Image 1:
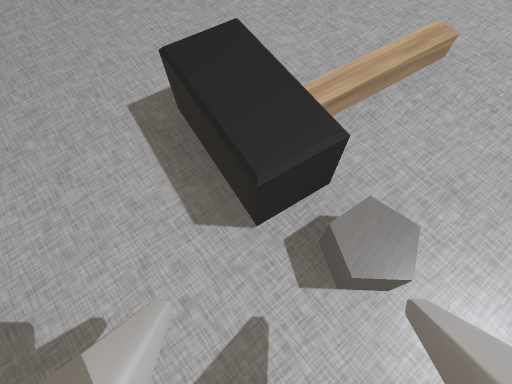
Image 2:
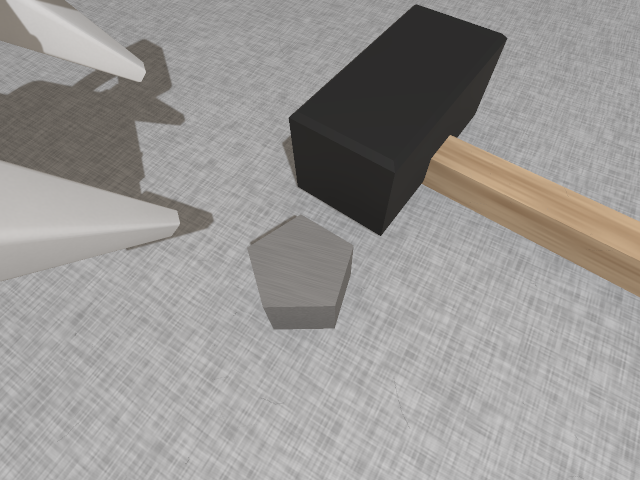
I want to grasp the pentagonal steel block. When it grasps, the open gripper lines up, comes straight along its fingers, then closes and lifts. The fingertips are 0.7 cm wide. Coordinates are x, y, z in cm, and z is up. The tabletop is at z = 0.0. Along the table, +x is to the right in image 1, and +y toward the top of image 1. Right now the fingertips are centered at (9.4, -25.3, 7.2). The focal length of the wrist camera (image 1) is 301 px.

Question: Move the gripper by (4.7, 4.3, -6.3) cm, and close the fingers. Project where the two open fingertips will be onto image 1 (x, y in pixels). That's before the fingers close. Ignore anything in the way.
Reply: (288, 243) and (424, 241)

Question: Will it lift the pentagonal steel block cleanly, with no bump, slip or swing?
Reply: Yes

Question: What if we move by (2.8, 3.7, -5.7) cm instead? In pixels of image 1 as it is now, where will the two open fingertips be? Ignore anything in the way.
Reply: (255, 249) and (396, 248)

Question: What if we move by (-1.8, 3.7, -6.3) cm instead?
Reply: (175, 252) and (312, 251)
